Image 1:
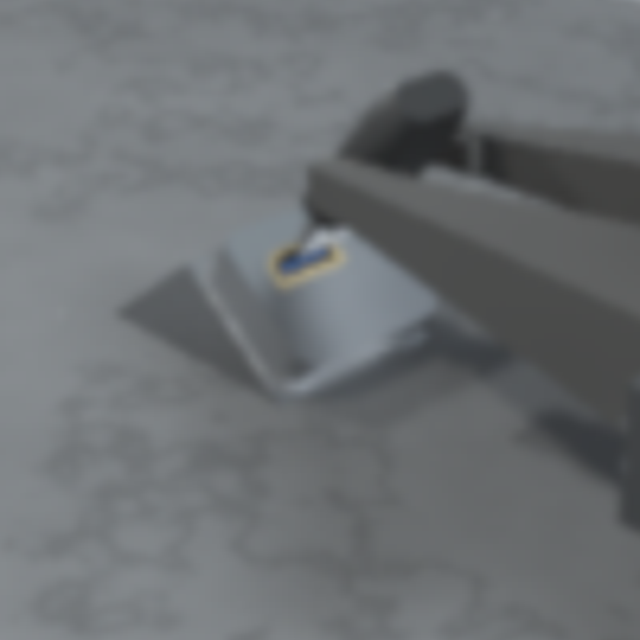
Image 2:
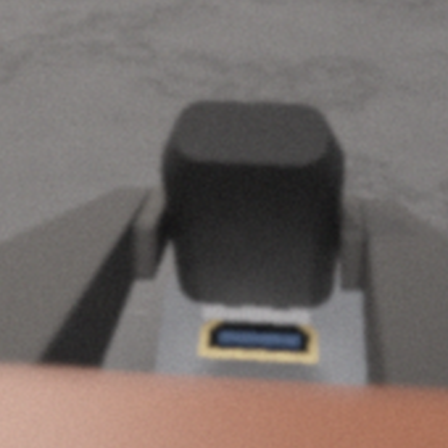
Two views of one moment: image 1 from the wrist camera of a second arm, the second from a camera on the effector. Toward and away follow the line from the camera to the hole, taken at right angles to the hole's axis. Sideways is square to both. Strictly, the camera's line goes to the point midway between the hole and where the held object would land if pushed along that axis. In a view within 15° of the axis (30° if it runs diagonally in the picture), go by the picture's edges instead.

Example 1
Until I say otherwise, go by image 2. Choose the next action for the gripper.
It's lined up and straight, so guide it straight in.
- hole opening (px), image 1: [304, 258]
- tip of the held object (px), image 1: [325, 231]
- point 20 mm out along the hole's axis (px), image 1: [352, 197]
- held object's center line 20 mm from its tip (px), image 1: [375, 167]
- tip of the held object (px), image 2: [257, 306]
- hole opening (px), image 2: [259, 336]
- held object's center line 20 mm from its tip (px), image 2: [255, 231]
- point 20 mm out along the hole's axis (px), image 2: [256, 268]
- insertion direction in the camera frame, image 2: [0.03, 0.55, 0.83]
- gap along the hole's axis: 9.1 mm
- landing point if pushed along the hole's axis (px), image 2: [258, 335]
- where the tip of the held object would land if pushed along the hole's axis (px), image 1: [303, 258]
